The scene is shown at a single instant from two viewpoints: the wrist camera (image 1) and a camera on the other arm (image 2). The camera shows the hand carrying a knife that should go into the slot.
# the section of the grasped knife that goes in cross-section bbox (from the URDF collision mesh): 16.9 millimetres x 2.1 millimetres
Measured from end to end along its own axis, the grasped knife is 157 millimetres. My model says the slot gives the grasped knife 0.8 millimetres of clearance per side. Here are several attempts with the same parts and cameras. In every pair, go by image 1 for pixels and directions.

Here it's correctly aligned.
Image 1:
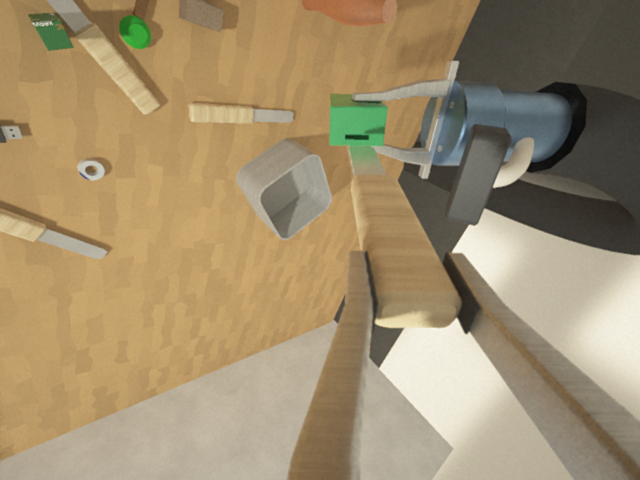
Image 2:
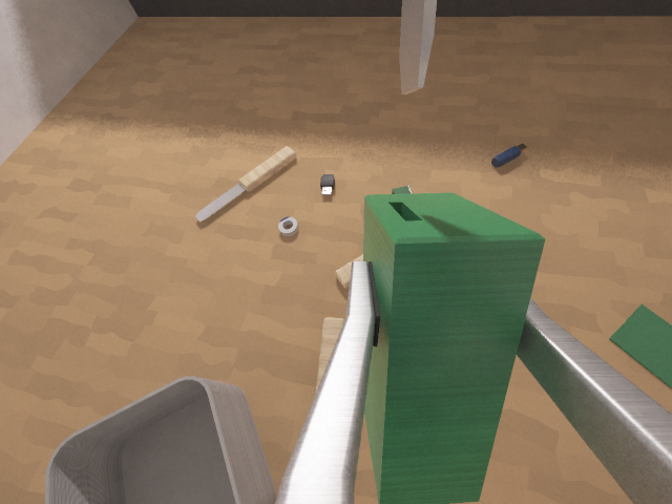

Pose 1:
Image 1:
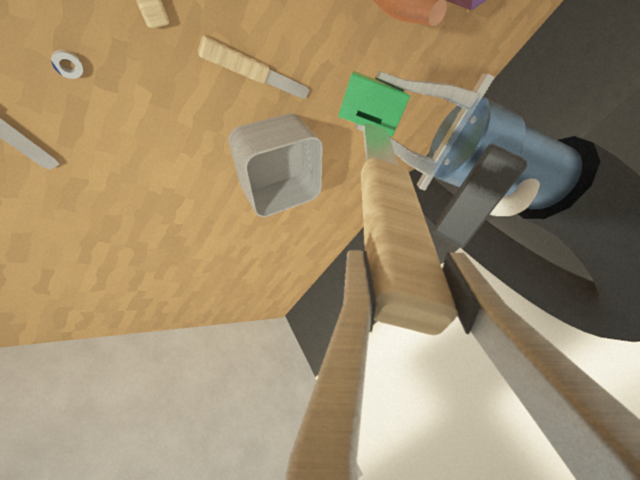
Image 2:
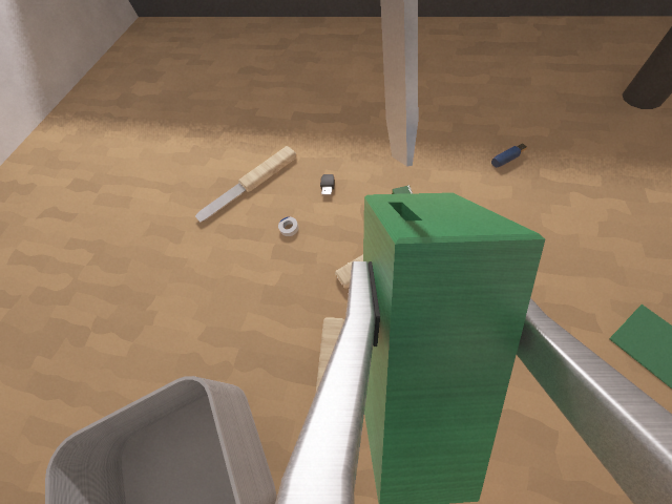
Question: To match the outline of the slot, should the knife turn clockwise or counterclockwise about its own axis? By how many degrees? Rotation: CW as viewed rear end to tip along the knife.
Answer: Clockwise, 1°
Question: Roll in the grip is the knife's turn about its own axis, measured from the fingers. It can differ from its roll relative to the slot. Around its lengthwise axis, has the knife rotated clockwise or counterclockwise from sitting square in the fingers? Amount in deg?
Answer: Clockwise, 16°
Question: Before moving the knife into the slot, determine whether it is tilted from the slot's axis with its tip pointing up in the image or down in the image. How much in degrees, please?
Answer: Up, 7°
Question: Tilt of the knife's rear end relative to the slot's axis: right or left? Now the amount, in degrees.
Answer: Right, 2°
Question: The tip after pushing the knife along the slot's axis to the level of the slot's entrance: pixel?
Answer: (374, 123)

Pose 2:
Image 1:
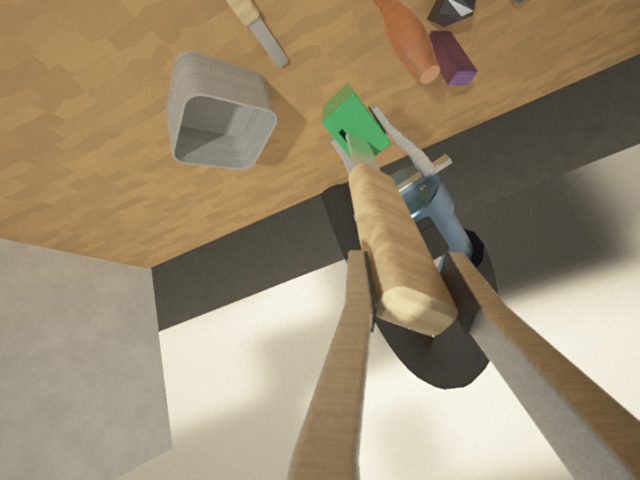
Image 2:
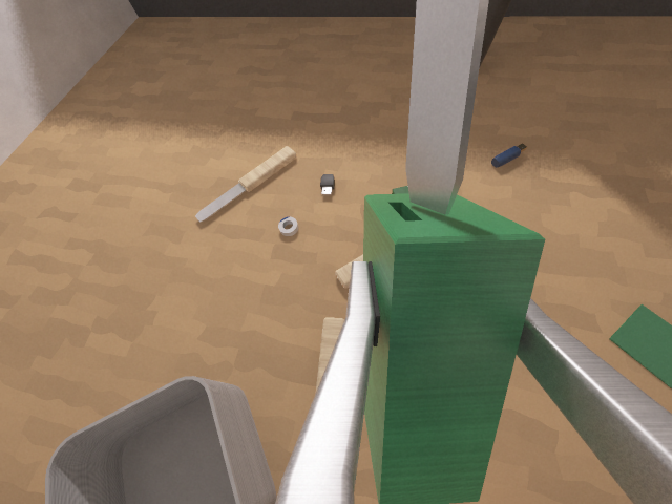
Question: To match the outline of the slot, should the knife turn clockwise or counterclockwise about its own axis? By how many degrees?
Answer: Clockwise, 22°
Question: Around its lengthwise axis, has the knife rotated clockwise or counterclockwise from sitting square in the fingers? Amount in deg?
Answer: Clockwise, 26°
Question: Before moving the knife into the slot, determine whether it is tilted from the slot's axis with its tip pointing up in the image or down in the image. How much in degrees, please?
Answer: Up, 3°
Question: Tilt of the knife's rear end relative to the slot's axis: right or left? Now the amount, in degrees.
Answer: Right, 1°
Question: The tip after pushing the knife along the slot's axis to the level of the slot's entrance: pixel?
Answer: (356, 136)

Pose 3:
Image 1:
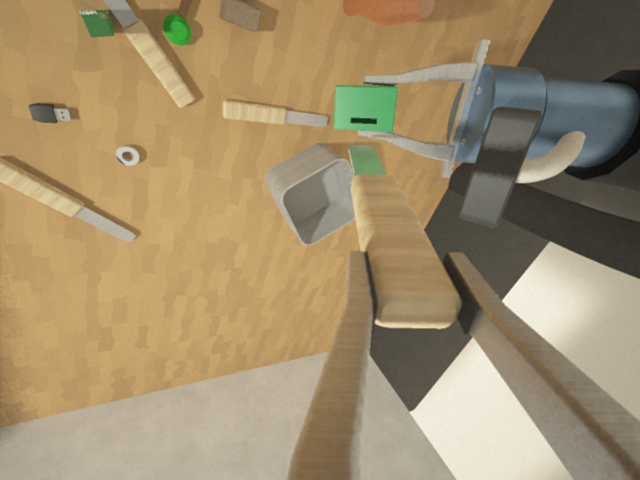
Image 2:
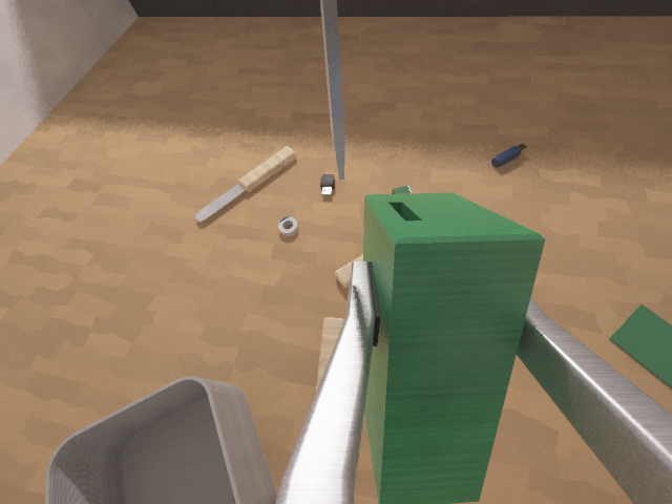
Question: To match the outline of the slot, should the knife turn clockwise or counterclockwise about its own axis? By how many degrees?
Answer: 0°
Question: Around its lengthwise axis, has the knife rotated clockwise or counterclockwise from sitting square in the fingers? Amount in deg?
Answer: 0°
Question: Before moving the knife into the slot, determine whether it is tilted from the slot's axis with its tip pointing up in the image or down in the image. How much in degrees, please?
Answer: Up, 4°
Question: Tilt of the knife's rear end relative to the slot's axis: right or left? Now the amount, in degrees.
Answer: Right, 11°
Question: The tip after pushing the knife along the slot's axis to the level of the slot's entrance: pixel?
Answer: (361, 143)

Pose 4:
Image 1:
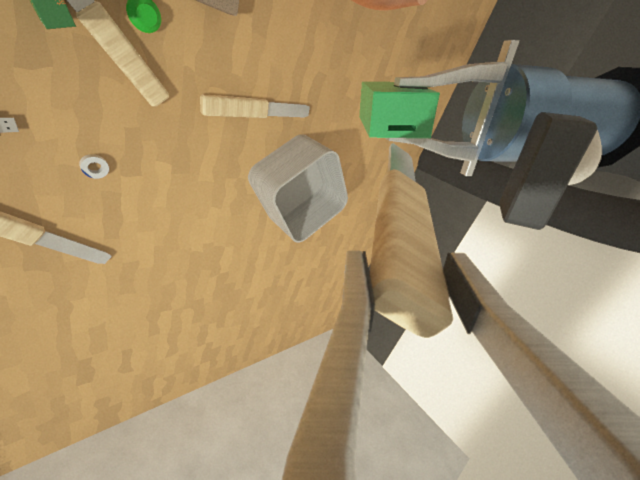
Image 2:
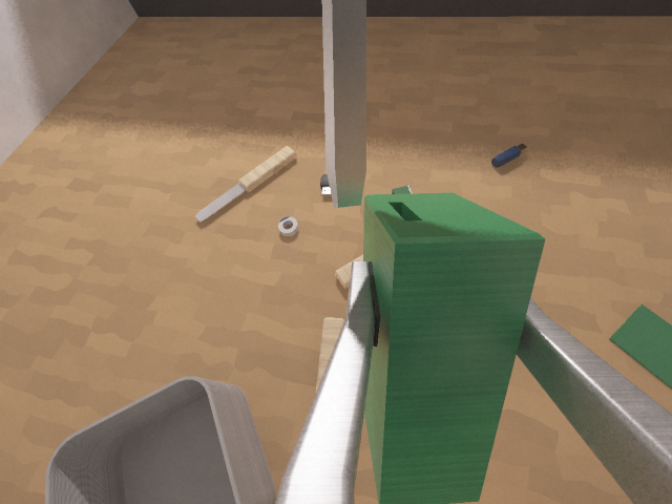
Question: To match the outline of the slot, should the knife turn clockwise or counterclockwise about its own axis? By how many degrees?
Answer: Counterclockwise, 30°
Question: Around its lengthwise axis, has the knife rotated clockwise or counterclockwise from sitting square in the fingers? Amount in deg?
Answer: Clockwise, 30°
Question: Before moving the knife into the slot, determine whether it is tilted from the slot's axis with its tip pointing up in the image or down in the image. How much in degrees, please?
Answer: 0°
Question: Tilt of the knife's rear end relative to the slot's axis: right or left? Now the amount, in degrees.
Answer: Left, 11°
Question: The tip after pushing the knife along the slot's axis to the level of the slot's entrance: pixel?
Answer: (400, 148)
